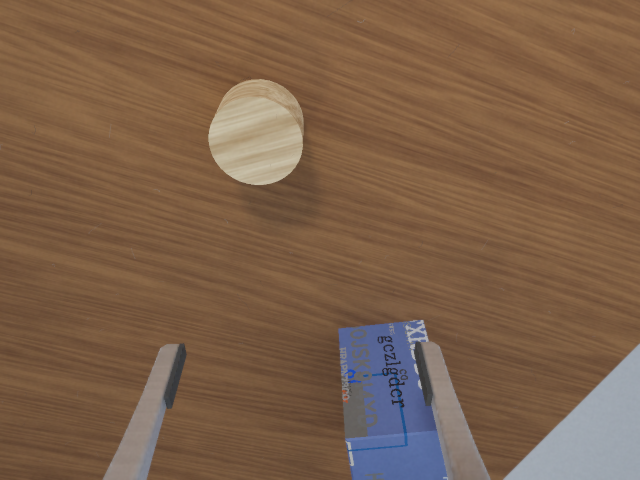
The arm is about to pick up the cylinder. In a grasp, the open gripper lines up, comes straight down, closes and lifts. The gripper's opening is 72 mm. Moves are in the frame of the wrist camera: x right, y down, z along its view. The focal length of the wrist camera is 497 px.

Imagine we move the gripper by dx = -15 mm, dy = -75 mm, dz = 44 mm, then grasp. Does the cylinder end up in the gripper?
Yes.
